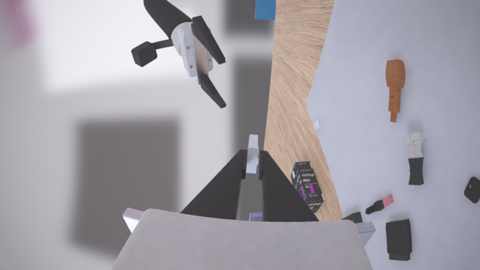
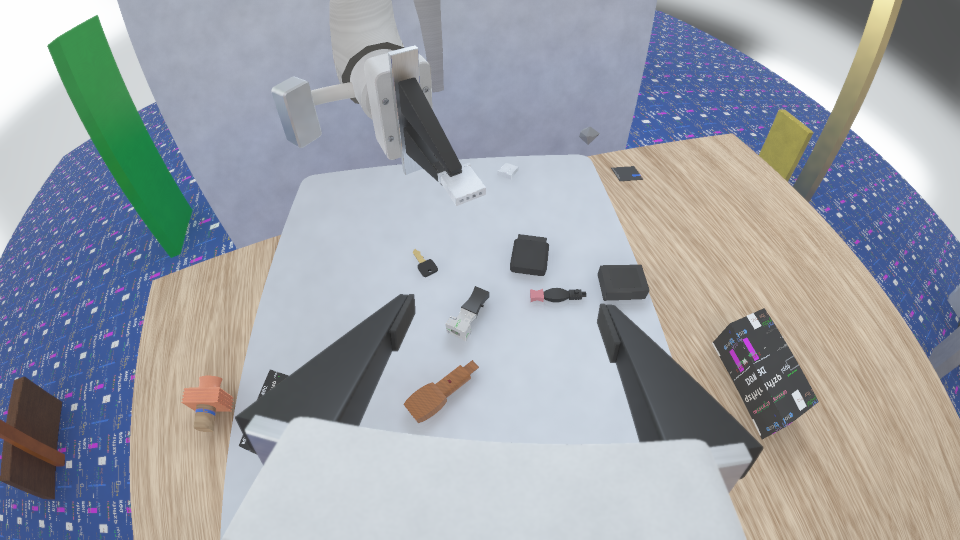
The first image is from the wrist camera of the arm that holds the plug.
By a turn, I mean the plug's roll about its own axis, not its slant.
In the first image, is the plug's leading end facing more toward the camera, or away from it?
away

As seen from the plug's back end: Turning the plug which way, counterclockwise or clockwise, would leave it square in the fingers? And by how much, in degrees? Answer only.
2° counterclockwise

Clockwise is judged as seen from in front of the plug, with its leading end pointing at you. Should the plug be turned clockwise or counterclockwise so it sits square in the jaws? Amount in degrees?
2° clockwise
